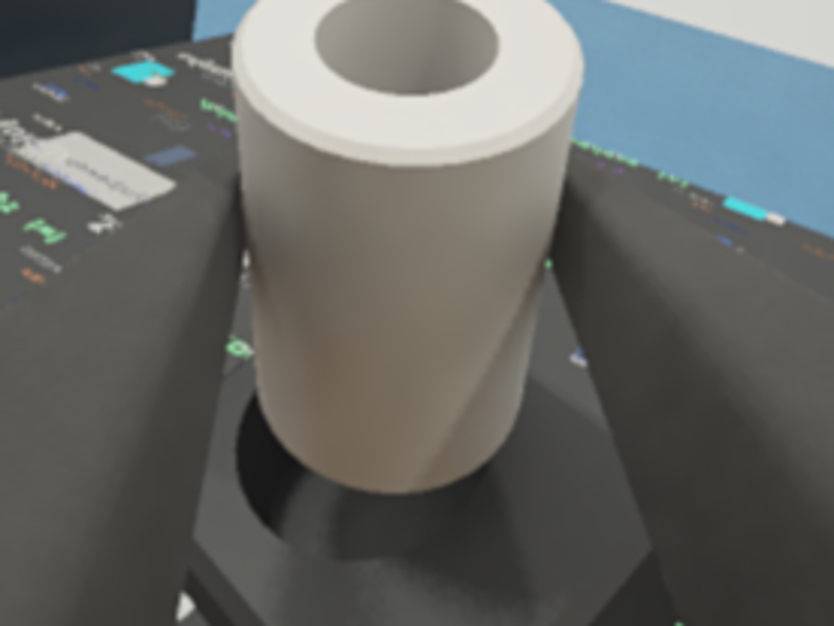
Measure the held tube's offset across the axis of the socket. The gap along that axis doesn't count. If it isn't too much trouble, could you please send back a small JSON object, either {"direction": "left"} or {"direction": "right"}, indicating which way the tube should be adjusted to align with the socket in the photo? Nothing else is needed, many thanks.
{"direction": "left"}

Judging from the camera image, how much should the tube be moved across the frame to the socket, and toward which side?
5.7 mm toward the left

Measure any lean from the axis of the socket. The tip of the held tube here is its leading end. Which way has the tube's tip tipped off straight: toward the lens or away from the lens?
Away from the lens, by 3°.

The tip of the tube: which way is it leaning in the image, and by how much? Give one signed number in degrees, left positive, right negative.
10°

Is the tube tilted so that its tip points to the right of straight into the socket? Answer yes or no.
no

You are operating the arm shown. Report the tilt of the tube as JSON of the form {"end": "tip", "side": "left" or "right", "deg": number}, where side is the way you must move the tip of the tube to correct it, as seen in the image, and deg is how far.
{"end": "tip", "side": "right", "deg": 10}

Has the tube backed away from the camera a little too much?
Yes

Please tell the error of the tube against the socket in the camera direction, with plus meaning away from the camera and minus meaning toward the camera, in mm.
+1.5 mm
